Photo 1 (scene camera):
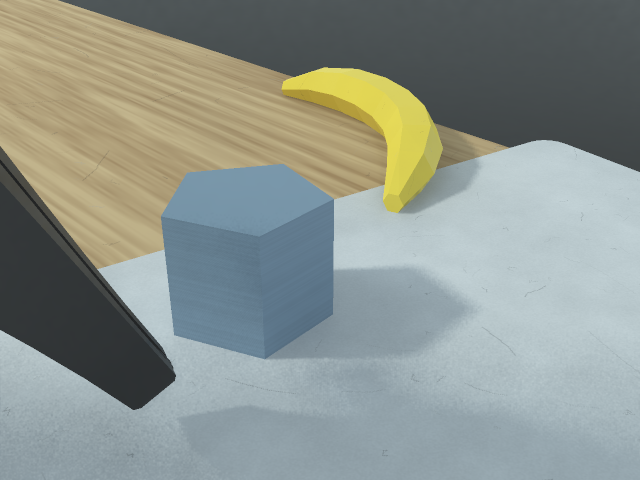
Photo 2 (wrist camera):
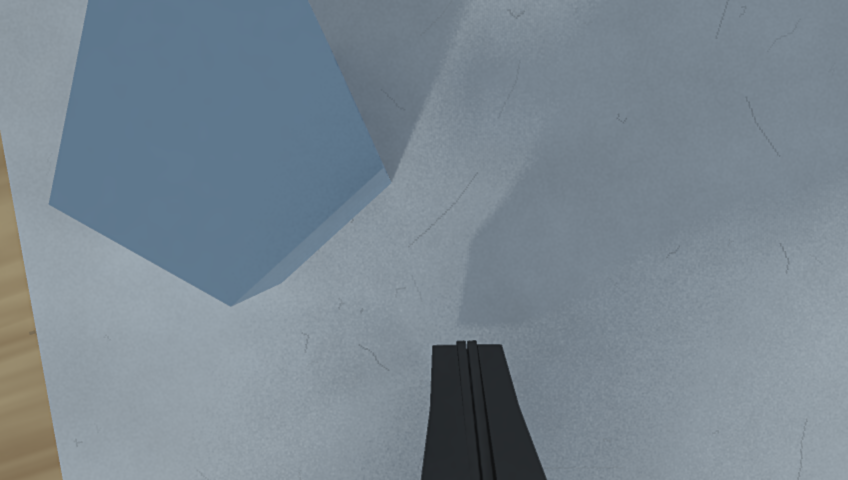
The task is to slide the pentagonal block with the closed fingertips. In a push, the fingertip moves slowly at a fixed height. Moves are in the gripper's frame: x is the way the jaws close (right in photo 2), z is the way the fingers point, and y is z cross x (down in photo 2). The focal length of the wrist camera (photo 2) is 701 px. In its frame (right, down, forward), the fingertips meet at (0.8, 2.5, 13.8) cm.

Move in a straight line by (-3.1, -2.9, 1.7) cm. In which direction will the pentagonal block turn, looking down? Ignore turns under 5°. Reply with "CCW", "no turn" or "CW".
no turn

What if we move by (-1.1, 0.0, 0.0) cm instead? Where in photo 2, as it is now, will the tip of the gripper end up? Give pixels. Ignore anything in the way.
(410, 365)
